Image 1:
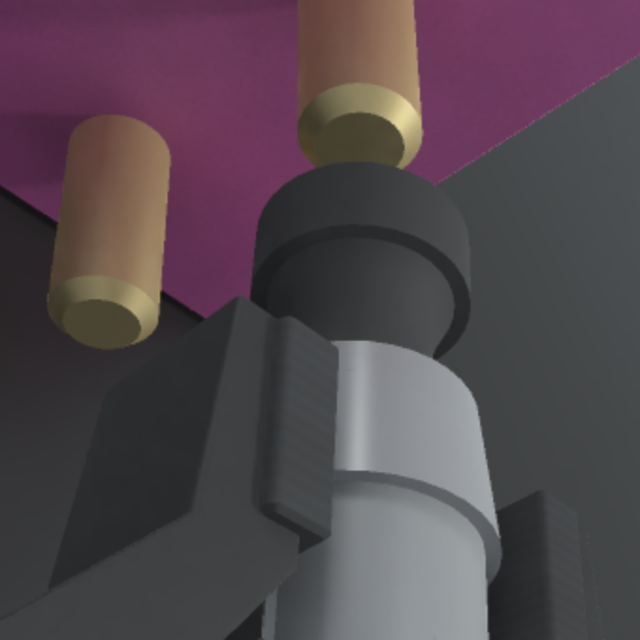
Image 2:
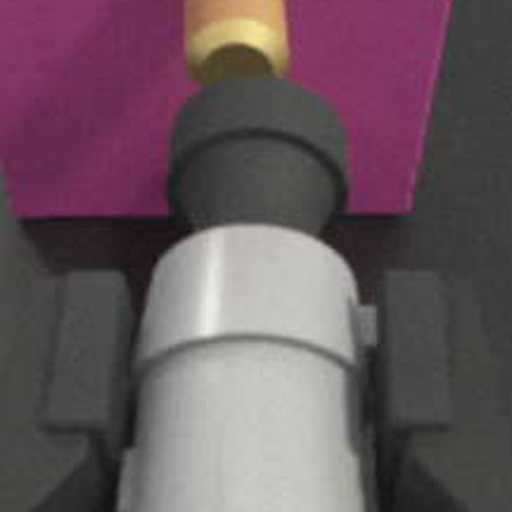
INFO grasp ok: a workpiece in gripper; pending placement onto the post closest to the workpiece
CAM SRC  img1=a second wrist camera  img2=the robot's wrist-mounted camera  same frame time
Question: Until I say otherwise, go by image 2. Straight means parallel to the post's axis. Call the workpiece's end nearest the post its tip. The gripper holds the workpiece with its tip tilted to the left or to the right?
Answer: The tip is tilted to the right.
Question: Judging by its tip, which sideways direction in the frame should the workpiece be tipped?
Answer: Left
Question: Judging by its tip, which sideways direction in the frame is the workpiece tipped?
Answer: Right
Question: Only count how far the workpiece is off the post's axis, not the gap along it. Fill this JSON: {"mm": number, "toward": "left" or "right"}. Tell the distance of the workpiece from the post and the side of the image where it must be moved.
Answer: {"mm": 2.2, "toward": "left"}
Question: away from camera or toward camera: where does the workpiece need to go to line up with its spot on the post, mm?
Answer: toward camera, 2.1 mm
